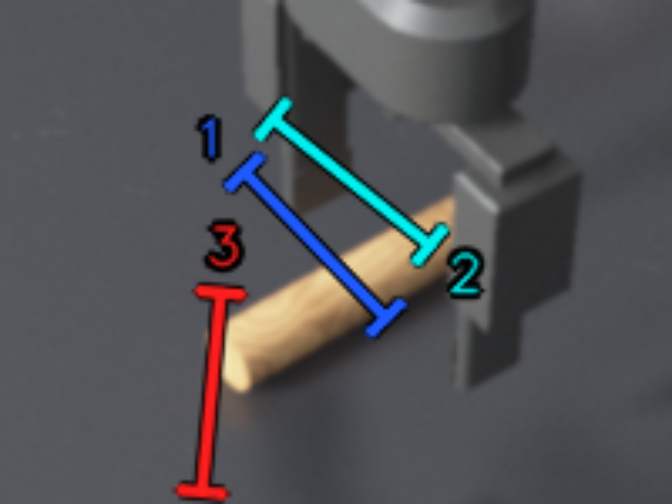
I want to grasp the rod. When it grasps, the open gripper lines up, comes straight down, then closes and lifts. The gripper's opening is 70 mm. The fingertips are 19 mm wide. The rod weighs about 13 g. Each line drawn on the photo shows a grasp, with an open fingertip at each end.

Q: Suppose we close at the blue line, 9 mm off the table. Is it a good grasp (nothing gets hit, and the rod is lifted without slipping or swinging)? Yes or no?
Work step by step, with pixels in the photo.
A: Open fingertips: [244, 172] and [385, 318]
Way in: clear.
The fingers overlap it by 9 mm from their tips.
Width at the pads: 17 mm
Once gripped, the pads press on it head-on.
Weight: about 13 g
Center of mass: [355, 287], 0 mm horizontally from the middle of where it's gripped
The pads can hold that.
Answer: Yes
